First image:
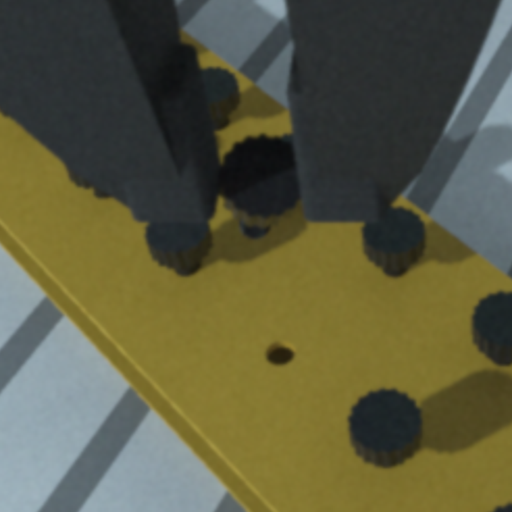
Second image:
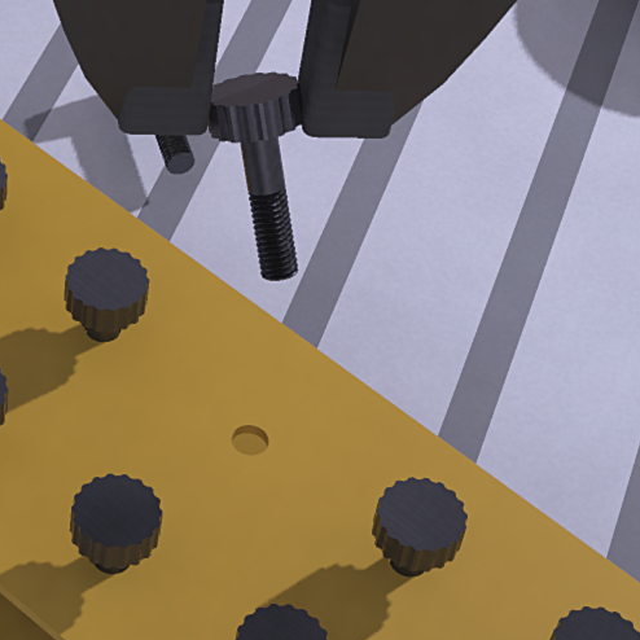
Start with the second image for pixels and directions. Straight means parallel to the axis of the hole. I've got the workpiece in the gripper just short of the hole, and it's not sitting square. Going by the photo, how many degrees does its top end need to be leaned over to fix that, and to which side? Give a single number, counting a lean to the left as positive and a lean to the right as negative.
-17°
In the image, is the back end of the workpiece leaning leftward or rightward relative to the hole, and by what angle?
Leftward, 17°
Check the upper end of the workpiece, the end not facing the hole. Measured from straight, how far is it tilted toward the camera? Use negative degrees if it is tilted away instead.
-23°
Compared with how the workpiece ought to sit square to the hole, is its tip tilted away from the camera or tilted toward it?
Toward it
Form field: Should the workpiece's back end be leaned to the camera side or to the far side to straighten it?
The back end should be leaned 23° to the camera side.
